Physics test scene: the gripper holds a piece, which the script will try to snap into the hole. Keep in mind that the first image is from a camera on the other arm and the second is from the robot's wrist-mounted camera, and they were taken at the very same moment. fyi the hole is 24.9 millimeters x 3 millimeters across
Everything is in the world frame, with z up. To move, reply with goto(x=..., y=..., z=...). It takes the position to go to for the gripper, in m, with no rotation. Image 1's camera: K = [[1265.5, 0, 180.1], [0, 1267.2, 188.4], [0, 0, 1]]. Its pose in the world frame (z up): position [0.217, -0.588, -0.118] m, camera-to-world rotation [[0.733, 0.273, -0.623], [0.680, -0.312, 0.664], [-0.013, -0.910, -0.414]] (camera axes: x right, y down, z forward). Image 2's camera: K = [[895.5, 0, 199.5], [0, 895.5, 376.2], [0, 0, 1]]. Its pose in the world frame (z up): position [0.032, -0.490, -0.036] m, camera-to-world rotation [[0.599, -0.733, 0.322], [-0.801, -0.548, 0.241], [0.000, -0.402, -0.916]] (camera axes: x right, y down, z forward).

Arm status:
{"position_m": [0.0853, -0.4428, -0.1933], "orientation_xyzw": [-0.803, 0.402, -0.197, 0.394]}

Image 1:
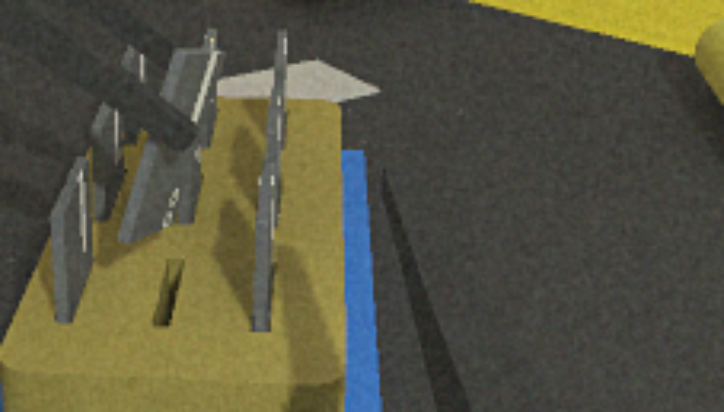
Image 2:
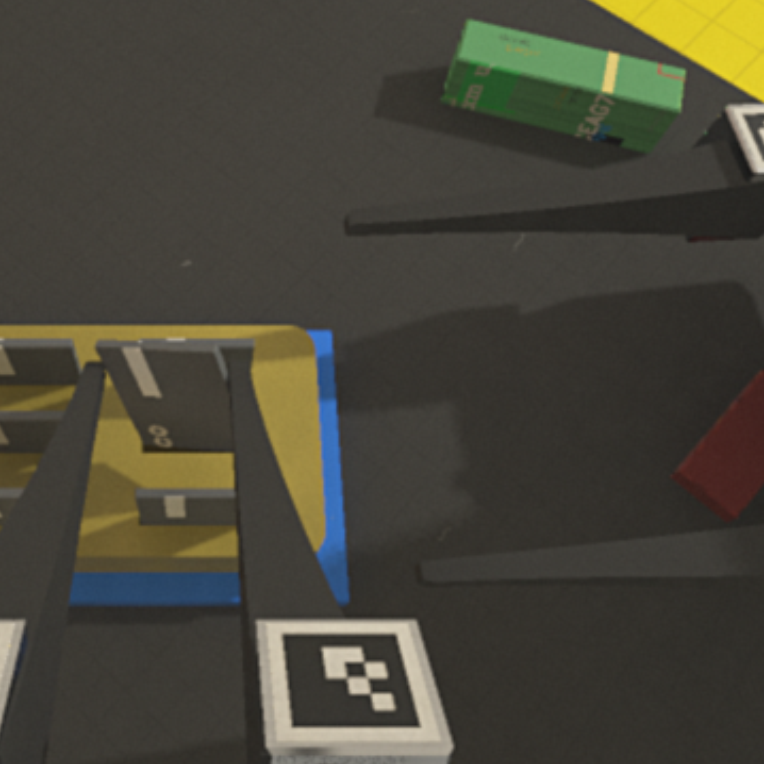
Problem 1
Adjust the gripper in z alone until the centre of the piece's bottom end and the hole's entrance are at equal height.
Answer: goto(x=0.0853, y=-0.4428, z=-0.2042)
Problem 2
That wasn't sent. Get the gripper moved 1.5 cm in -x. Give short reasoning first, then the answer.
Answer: Now at [0.0853, -0.4428, -0.1933]
Move by [-0.0150, 0.0000, 0.0000]
x: 0.0853 - 0.0150 = 0.0703
y: -0.4428 + 0.0000 = -0.4428
z: -0.1933 + 0.0000 = -0.1933
Answer: goto(x=0.0703, y=-0.4428, z=-0.1933)
